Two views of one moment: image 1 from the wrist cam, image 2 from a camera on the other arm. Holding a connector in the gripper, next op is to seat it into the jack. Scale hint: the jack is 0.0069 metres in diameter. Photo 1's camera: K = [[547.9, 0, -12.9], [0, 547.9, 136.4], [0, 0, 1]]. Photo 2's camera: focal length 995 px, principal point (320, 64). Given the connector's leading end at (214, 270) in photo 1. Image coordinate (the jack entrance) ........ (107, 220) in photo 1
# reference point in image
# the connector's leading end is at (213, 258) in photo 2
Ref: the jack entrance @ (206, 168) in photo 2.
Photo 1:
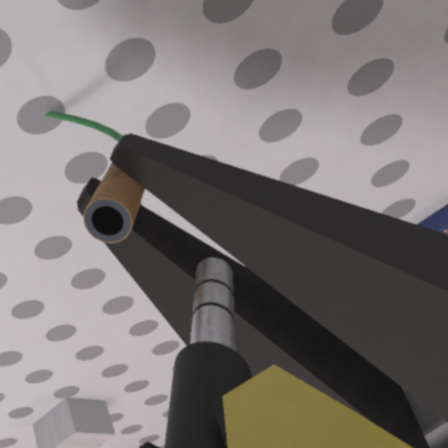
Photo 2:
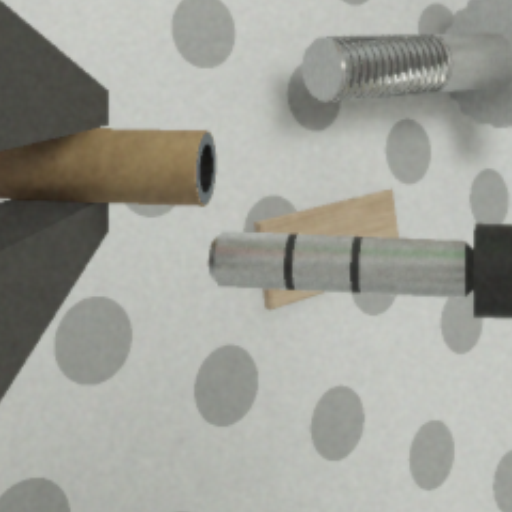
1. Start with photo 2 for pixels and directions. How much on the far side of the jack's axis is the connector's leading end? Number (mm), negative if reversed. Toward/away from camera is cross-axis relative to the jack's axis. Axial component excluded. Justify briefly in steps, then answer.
Photo 2: tip at (213, 258), jack at (206, 168)
Photo 1: tip at (214, 270), jack at (107, 220)
Let g be the gap along the axis, d the offset away from photo 2's camera, and s the offset downward in photo 2
s ≈ 11.2 mm
In photo 2 it looks 1.3 mm out along the axis: 0.96 g + 0.27 d - 0.01 s = 1.3
In photo 1 it looks 21.7 mm across the axis (right is positive): -0.93 d + 0.37 s = 21.7
Solving: g = 6.8 mm, d = -18.9 mm
So: -18.9
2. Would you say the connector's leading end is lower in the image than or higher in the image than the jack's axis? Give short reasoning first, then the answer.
Tip at (213, 258), jack at (206, 168)
Gap along the axis ≈ 6.8 mm
Pushed straight in, it lands at (157, 255)
Its miss has a component of 88.6 px down in the image
Scale that way ≈ 7.91 px/mm
Offset = 88.6 / 7.91 = 11.2 mm
So: lower
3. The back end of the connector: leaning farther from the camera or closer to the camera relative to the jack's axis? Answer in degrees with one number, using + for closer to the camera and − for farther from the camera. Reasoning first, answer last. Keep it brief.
If it were straight, the connector would be seen about 75° from end-on
It's seen about 75° from end-on
Its back end leans 75 - 75 = 0°
So: 0
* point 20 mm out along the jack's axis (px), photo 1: (87, 265)
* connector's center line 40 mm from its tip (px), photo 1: (210, 425)
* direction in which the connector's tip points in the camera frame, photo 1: [0.38, -0.27, 0.89]
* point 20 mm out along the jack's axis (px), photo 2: (349, 172)
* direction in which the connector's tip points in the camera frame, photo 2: [-0.99, -0.01, 0.17]
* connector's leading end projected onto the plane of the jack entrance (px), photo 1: (214, 253)
